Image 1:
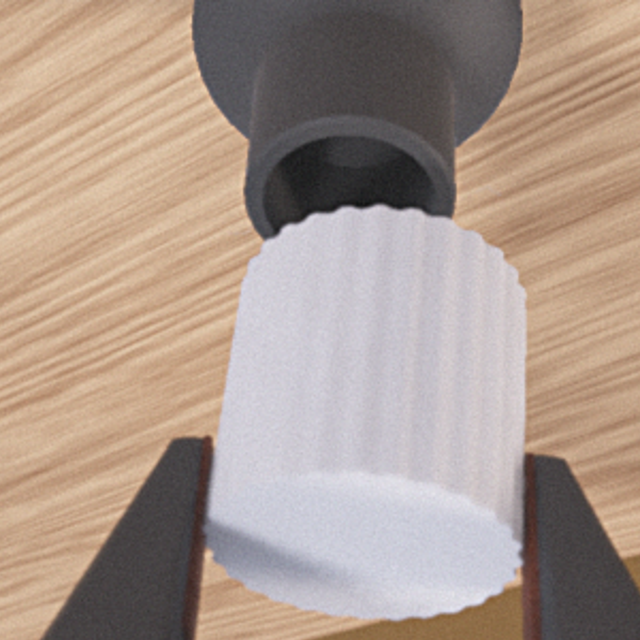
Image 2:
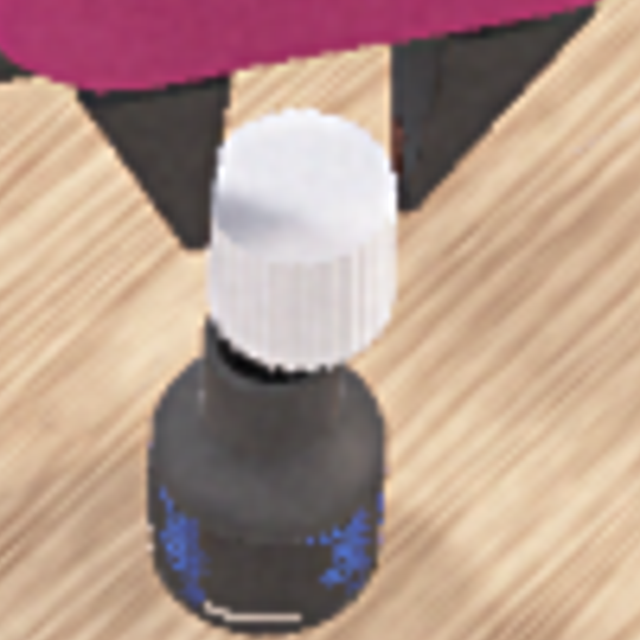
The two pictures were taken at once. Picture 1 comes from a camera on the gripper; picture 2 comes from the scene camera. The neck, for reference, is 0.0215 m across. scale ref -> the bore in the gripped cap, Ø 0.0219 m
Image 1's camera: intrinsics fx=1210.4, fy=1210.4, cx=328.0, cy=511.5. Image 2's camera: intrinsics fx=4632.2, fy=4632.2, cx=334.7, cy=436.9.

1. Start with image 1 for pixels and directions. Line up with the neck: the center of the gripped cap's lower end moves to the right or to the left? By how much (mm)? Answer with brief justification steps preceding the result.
Leading end at (382, 306), neck at (349, 204)
Gap along the axis ≈ 11.8 mm
Pushed straight on, it lands at (384, 218)
Its miss has a component of 35.7 px to the right
Scale that way ≈ 9.87 px/mm
Offset = 35.7 / 9.87 = 3.6 mm
So: 3.6 mm left
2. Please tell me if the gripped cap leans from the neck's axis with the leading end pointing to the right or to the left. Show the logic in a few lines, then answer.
Leading end at (382, 306)
20 mm back along its center line: (367, 484)
If it were straight, that would be at (379, 478)
The difference has a component of 11.6 px to the left
At about 11.31 px/mm, that's 11.6 / 11.31 = 1.0 mm
Its back end leans asin(1.0 / 20) = 3° that way, so its leading end points to the right
So: right
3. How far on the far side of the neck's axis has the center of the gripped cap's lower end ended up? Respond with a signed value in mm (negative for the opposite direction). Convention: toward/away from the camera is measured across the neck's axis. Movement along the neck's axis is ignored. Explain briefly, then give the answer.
Image 1: leading end at (382, 306), neck at (349, 204)
Image 2: leading end at (301, 293), neck at (272, 337)
Let g be the gap along the axis, d the offset away from image 1's camera, and s the offset to the right in image 1
s ≈ 3.6 mm
In image 1 it looks 9.4 mm out along the axis: 0.69 g + 0.72 d - 0.02 s = 9.4
In image 2 it looks 6.7 mm out along the axis: 0.61 g - 0.75 d + 0.24 s = 6.7
Solving: g = 11.8 mm, d = 1.8 mm
So: 1.8
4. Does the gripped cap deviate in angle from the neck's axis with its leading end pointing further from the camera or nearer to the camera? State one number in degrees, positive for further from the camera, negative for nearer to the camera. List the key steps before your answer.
Leading end at (382, 306)
20 mm back along its center line: (367, 484)
If it were straight, that would be at (379, 478)
The difference has a component of 6.9 px further from the camera
At about 6.26 px/mm, that's 6.9 / 6.26 = 1.1 mm
Its back end leans asin(1.1 / 20) = 3° that way, so its leading end points nearer to the camera
So: -3
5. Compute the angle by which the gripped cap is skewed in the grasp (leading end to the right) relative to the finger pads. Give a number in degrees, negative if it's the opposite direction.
2
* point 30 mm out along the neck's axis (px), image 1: (338, 448)
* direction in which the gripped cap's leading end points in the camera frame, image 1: [0.09, -0.87, 0.48]
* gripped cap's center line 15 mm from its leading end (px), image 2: (300, 234)
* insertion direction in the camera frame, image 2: [-0.03, 0.59, 0.80]
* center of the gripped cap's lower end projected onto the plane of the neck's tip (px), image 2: (299, 341)
